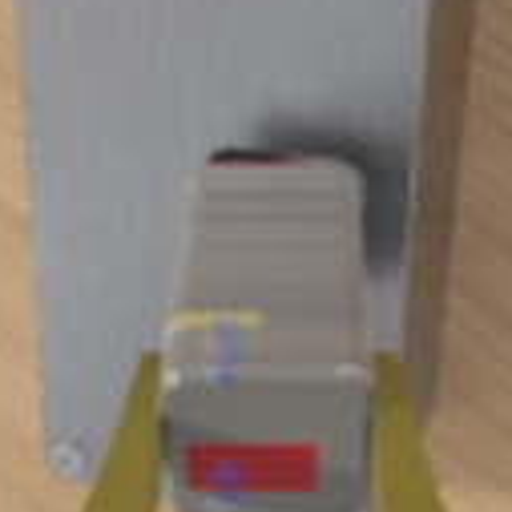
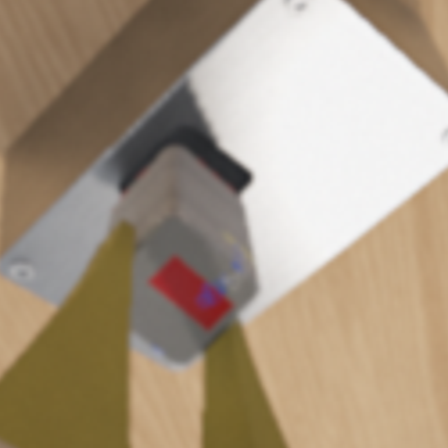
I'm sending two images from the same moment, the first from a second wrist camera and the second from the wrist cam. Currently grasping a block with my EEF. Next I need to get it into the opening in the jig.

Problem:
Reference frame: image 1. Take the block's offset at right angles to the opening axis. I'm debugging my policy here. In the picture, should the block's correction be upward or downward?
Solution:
Downward

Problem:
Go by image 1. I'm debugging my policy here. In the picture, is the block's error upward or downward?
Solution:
Upward

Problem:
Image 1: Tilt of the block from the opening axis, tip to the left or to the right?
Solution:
Left

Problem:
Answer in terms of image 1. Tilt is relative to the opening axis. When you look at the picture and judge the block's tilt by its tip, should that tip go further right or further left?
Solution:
The tip should go further right.

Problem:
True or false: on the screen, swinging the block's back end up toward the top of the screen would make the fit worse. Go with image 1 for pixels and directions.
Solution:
False

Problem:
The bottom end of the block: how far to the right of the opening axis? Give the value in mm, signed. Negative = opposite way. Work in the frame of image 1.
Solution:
1

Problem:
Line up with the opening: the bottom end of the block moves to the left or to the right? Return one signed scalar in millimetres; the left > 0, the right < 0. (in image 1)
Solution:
1

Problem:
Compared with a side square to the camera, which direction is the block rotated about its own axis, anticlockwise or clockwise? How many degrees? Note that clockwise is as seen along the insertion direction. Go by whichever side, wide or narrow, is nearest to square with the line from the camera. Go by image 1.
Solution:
Anticlockwise, 1 deg
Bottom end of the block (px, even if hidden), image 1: (272, 231)
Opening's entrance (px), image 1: (282, 232)
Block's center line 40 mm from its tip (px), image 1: (267, 426)
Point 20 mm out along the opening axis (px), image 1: (235, 283)
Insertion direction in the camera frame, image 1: [0.31, -0.40, 0.86]
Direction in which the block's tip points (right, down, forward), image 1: [0.01, -0.60, 0.80]
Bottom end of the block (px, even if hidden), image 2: (178, 210)
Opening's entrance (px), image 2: (187, 183)
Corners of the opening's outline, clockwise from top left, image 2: (110, 189), (184, 119), (263, 176), (189, 241)
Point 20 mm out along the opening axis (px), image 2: (196, 243)
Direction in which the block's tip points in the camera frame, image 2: [0.00, -0.38, 0.92]
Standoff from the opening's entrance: 7 mm
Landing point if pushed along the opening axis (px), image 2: (175, 189)
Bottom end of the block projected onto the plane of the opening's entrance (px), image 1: (288, 214)

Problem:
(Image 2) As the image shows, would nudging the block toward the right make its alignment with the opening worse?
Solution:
No

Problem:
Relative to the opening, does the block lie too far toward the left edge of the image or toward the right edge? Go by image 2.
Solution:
It lies too far toward the left edge.

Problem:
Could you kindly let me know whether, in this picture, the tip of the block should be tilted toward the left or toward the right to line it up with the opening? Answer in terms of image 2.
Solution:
The tip should be tilted toward the left.
